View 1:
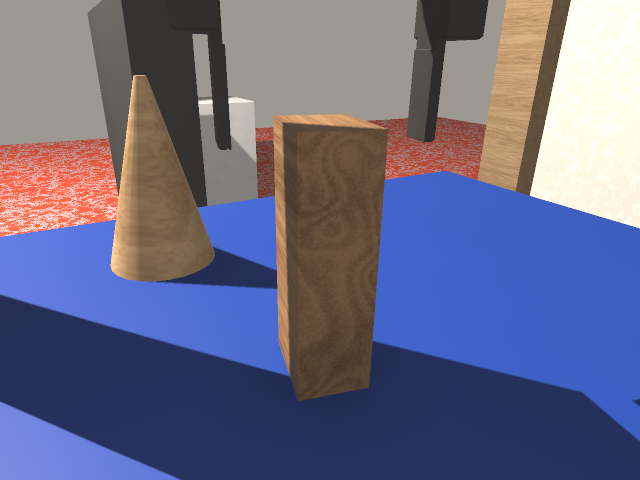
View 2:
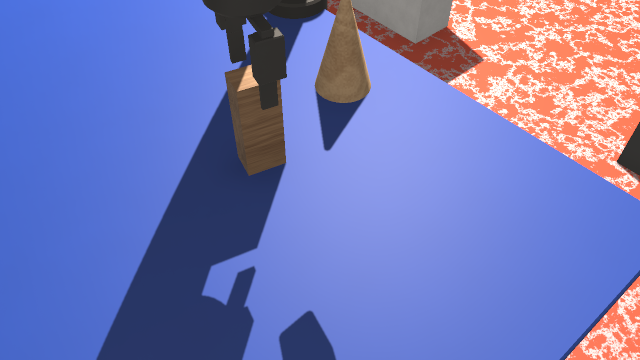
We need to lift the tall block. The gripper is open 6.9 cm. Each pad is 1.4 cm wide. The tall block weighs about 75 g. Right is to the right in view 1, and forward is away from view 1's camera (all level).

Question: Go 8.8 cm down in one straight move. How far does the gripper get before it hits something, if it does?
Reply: About 6.6 cm
